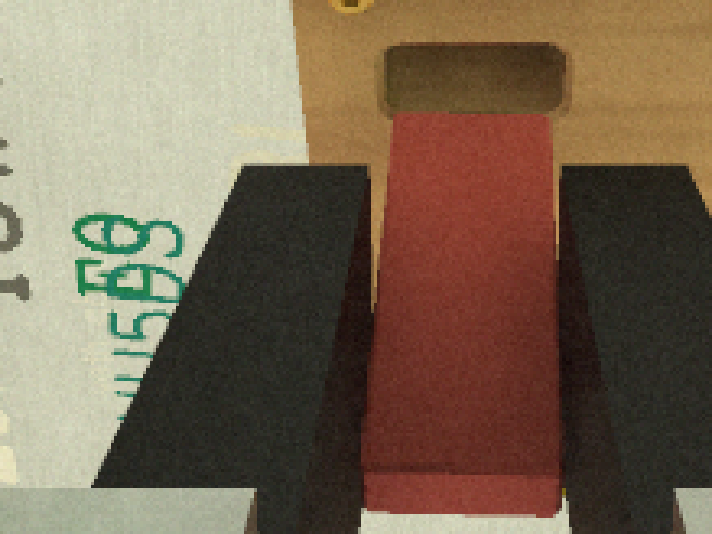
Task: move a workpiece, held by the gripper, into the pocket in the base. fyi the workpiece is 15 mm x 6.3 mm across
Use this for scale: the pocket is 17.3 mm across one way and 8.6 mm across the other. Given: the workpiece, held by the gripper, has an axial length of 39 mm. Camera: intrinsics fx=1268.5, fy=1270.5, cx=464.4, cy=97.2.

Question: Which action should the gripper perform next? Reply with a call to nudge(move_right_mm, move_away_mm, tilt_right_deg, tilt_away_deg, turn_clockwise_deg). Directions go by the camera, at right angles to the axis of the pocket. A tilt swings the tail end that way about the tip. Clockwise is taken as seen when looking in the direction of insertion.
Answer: nudge(0.3, -4.8, 1, 0, 0)
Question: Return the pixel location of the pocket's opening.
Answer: (474, 84)
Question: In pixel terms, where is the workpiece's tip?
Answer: (472, 134)
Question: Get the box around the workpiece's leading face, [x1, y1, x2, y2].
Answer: [398, 112, 545, 156]
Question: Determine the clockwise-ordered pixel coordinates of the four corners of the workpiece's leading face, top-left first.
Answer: (398, 112), (545, 115), (543, 156), (400, 153)
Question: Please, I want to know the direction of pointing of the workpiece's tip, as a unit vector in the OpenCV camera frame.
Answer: [0.02, -0.65, 0.76]
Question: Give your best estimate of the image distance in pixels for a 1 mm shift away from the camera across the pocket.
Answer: 8.0
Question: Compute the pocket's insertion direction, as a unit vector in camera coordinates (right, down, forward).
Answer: [0.00, -0.65, 0.76]
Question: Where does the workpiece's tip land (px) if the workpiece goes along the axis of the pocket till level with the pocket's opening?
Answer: (472, 121)
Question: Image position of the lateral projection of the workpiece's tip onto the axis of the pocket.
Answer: (474, 97)
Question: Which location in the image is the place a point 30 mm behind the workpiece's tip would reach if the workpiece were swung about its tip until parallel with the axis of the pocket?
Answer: (473, 393)
